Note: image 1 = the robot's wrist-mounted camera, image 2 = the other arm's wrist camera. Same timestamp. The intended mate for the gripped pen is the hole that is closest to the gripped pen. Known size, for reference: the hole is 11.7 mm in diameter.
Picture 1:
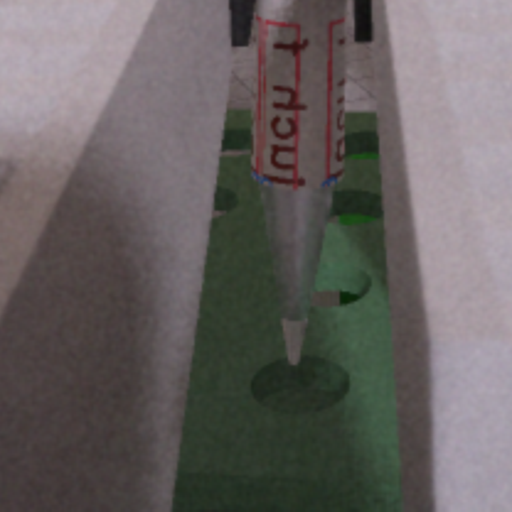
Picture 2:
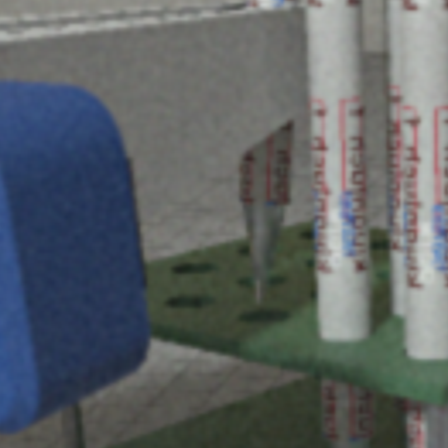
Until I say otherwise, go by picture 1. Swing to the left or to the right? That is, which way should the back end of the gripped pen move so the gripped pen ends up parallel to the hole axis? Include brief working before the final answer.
Leading end at (293, 362)
30 mm back along its center line: (298, 99)
If it were straight, that would be at (284, 106)
The difference has a component of 14.8 px to the right
At about 8.59 px/mm, that's 14.8 / 8.59 = 1.7 mm
Its back end leans asin(1.7 / 30) = 3° that way, so its leading end points to the left
Final answer: Left
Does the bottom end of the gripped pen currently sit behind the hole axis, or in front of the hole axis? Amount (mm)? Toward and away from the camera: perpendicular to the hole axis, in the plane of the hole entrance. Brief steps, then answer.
Picture 1: leading end at (293, 362), hole at (300, 383)
Picture 2: leading end at (260, 304), hole at (265, 316)
Let g be the gap along the axis, d the offset away from picture 1's camera, and s the offset to the right in picture 1
s ≈ -0.7 mm
In picture 1 it looks 2.2 mm out along the axis: 0.86 g + 0.51 d = 2.2
In picture 2 it looks -0.8 mm across the axis (right is positive): 0.56 d + 0.83 s = -0.8
Solving: g = 2.8 mm, d = -0.4 mm
Final answer: 0.4 mm in front
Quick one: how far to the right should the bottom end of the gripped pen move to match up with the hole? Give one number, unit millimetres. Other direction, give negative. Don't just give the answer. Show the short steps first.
Leading end at (293, 362), hole at (300, 383)
Gap along the axis ≈ 2.8 mm
Pushed straight in, it lands at (294, 386)
Its miss has a component of 6.2 px to the left
Scale that way ≈ 8.62 px/mm
Offset = 6.2 / 8.62 = 0.7 mm
Final answer: 0.7
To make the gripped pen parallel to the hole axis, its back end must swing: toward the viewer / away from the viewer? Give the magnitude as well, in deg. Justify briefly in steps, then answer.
Leading end at (293, 362)
30 mm back along its center line: (298, 99)
If it were straight, that would be at (284, 106)
The difference has a component of 8.2 px away from the viewer
At about 3.19 px/mm, that's 8.2 / 3.19 = 2.6 mm
Its back end leans asin(2.6 / 30) = 5° that way, so its leading end points toward the viewer
Final answer: 5° toward
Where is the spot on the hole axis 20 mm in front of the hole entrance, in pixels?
(294, 214)
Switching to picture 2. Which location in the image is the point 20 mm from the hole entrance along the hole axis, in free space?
(260, 223)
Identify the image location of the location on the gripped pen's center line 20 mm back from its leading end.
(264, 209)
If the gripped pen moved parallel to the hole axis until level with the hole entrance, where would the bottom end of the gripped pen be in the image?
(261, 316)
